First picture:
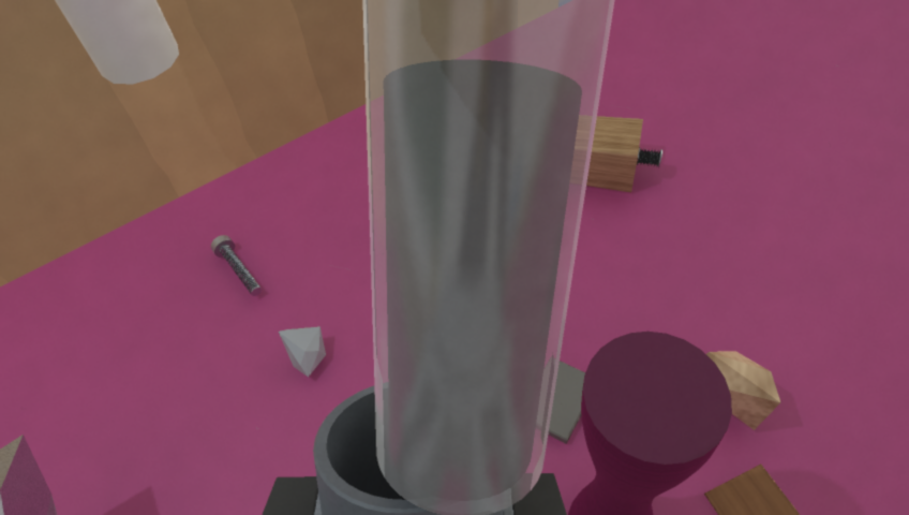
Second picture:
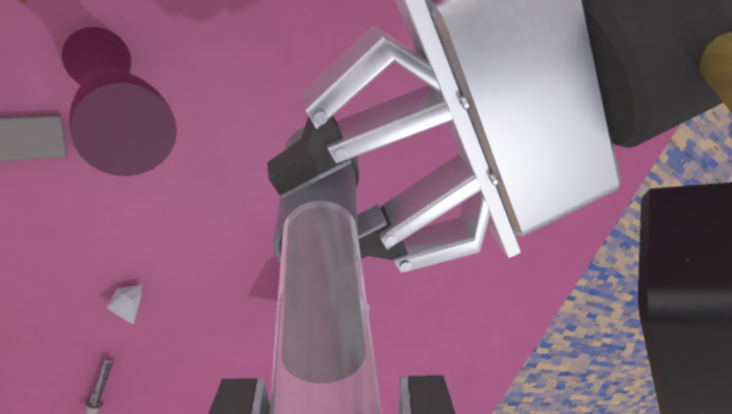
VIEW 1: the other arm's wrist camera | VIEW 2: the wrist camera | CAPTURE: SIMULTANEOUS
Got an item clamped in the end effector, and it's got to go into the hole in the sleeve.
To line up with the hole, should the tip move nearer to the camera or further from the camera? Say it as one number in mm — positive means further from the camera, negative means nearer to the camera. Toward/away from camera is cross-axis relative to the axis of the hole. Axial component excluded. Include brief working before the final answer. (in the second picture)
The second picture: tip at (320, 230), hole at (316, 247)
The first picture: tip at (460, 450), hole at (410, 435)
Let g be the gap along the axis, d the offset away from the second picture's camera, and s the offset to the right in the second picture
s ≈ 1.0 mm
In the second picture it looks -5.8 mm out along the axis: 0.66 g + 0.75 d = -5.8
In the first picture it looks 7.1 mm across the axis (right is positive): -0.82 d - 0.57 s = 7.1
Solving: g = 1.8 mm, d = -9.4 mm
Answer: 9.4
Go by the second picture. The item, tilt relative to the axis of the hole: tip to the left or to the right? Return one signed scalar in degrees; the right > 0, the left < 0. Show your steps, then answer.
Tip at (320, 230)
50 mm back along its center line: (323, 345)
If it were straight, that would be at (314, 356)
The difference has a component of 8.4 px to the right
At about 4.03 px/mm, that's 8.4 / 4.03 = 2.1 mm
Its back end leans asin(2.1 / 50) = 2° that way, so its tip points to the left
Answer: -2
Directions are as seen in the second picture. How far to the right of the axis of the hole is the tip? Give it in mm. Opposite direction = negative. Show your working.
Tip at (320, 230), hole at (316, 247)
Gap along the axis ≈ 2.0 mm
Pushed straight in, it lands at (320, 226)
Its miss has a component of 3.1 px to the right
Scale that way ≈ 2.98 px/mm
Offset = 3.1 / 2.98 = 1.0 mm
Answer: 1.0
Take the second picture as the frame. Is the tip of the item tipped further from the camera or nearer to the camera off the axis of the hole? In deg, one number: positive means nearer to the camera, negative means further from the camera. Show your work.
If it were straight, the item would be seen about 39° from end-on
It's seen about 35° from end-on
Its back end leans 39 - 35 = 4° nearer to the camera, so its tip points further from the camera
Answer: -4
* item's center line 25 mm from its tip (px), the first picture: (468, 308)
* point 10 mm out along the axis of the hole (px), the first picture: (407, 382)
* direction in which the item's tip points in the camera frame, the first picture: [-0.03, 0.87, 0.50]
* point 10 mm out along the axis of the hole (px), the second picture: (315, 267)
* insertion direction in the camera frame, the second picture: [-0.04, -0.59, 0.81]
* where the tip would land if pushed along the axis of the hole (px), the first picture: (460, 461)
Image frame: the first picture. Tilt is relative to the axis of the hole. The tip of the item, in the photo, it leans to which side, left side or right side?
left
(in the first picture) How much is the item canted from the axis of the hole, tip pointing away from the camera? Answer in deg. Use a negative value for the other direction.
4
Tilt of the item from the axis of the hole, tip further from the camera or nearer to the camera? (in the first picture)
further
